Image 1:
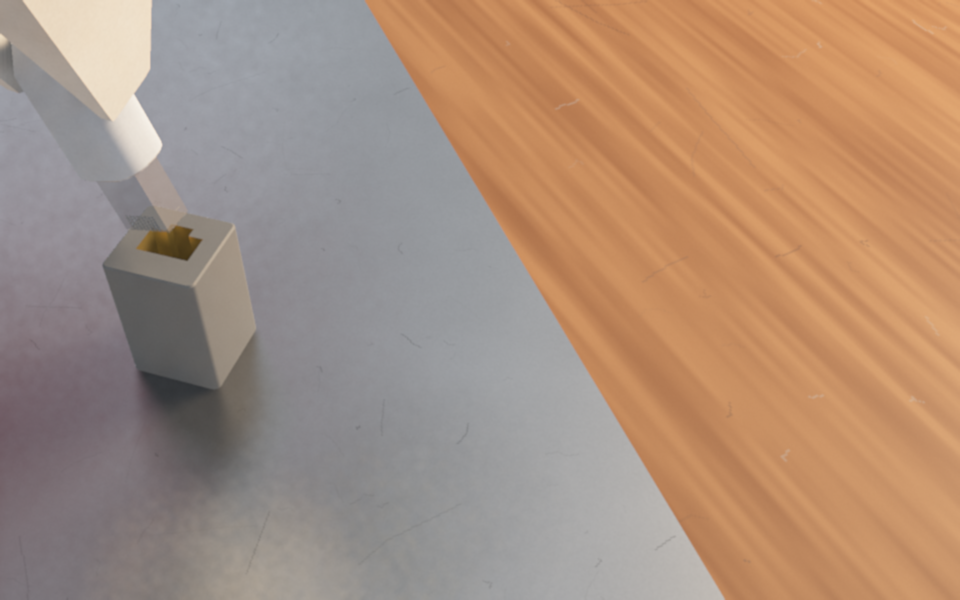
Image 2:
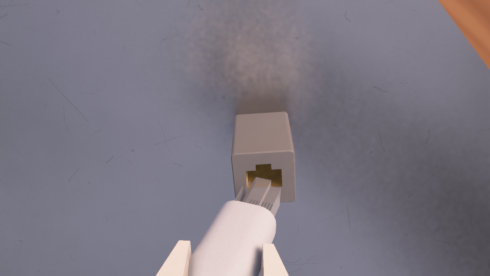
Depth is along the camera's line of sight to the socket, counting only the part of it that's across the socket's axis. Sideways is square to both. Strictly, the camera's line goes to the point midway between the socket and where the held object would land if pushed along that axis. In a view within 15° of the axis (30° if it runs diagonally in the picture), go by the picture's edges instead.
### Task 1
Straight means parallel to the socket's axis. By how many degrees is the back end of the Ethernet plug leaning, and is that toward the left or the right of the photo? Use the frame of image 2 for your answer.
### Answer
18°, toward the left.
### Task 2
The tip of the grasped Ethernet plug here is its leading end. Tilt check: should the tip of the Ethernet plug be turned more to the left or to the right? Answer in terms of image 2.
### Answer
left
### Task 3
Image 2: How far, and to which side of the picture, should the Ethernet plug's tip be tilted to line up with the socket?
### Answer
18° to the left
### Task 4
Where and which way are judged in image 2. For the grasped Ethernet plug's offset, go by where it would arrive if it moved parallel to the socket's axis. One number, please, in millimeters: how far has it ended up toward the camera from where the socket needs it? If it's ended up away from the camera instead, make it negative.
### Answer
-1 mm
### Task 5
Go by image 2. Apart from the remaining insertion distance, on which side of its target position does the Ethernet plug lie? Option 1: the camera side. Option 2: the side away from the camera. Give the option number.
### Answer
2
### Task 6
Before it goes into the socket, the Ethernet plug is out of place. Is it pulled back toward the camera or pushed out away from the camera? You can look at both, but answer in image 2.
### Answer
Pushed out
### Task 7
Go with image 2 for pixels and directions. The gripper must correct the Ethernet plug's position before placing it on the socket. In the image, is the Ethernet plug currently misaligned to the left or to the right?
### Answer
To the left
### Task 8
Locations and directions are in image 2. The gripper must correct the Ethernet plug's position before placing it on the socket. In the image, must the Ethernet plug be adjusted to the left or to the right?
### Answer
To the right
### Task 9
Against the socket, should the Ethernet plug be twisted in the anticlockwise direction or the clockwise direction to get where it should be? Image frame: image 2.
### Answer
anticlockwise
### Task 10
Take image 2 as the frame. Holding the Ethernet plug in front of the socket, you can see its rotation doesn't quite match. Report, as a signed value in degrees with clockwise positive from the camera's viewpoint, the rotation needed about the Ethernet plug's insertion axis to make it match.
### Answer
-6 degrees
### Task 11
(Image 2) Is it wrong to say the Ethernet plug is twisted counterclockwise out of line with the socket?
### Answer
Yes
